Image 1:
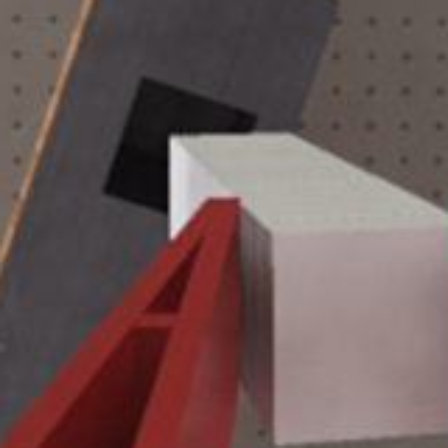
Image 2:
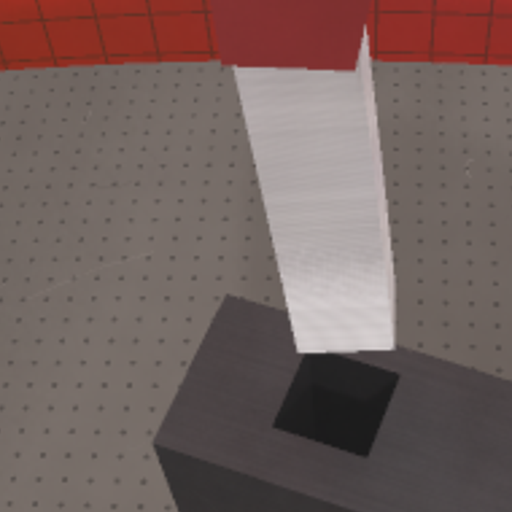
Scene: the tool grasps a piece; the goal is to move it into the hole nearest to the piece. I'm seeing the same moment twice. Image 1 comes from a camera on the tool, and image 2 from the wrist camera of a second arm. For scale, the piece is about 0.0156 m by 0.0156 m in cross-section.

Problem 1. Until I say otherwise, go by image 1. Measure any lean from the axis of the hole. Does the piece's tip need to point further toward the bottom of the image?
No

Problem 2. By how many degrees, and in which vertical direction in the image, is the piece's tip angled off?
5° down

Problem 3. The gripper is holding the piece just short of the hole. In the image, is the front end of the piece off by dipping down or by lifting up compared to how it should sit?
down

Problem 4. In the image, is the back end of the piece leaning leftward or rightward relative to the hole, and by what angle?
Rightward, 7°

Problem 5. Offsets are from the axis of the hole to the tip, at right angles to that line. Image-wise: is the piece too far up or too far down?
Too far down

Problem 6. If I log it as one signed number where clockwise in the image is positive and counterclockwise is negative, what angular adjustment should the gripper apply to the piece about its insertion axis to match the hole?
19°

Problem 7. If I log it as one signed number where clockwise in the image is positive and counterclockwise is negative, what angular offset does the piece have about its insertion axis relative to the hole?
-19°

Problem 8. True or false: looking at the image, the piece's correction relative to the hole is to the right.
False

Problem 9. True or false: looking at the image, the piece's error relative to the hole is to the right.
True
